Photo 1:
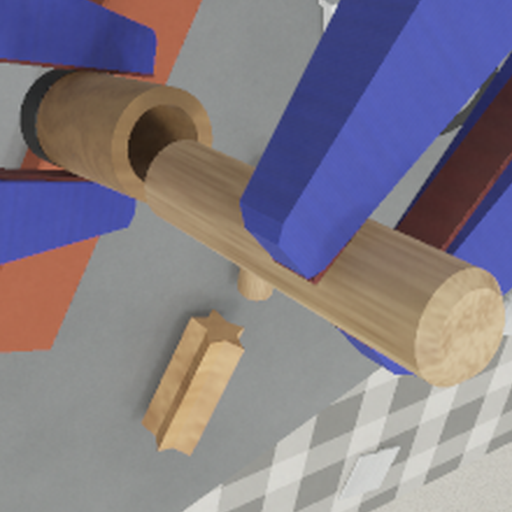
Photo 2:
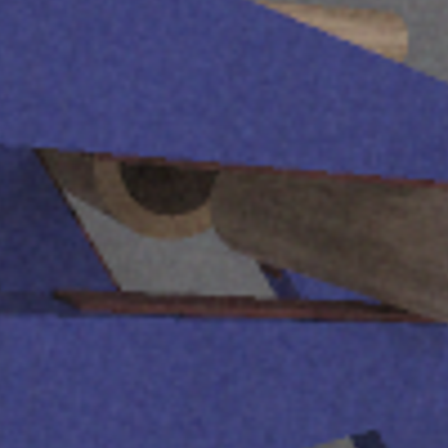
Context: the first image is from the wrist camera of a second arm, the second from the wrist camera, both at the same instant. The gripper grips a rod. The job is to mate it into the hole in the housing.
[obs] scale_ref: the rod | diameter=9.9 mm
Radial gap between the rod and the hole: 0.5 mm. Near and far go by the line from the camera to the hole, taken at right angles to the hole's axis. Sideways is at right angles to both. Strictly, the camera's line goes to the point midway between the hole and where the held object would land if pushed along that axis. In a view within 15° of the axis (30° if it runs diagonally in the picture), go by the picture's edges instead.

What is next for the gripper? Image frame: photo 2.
Tilt the rod's back end 4° down in the image and 3° closer to the camera, pivoting on its tip. Move the rod 0.5 mm up in the image and 4.9 mm closer to the camera. Then slide it straight in.
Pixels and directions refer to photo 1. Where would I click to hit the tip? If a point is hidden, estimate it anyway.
[176, 177]
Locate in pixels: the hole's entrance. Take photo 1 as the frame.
[163, 145]
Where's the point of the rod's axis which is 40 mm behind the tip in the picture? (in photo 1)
[433, 313]
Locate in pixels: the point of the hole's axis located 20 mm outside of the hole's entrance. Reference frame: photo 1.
[258, 174]
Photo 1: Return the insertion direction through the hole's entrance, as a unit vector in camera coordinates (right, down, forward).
[-0.53, -0.09, 0.84]
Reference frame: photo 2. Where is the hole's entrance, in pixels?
[174, 160]
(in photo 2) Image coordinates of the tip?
[253, 202]
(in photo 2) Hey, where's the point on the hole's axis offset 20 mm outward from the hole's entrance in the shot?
[249, 193]
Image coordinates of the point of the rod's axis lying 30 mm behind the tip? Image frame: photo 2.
[418, 247]
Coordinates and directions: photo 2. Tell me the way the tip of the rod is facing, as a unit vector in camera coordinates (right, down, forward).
[-0.57, -0.11, 0.81]
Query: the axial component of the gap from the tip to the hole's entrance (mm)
10.2 mm
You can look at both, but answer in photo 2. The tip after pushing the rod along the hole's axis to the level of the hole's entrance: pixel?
[215, 185]
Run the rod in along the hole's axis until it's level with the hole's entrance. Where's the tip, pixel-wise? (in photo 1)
[133, 162]
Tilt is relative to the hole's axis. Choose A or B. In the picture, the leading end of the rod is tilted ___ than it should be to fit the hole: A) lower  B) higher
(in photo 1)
B
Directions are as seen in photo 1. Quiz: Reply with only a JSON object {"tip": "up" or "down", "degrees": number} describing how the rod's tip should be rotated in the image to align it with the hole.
{"tip": "down", "degrees": 5}
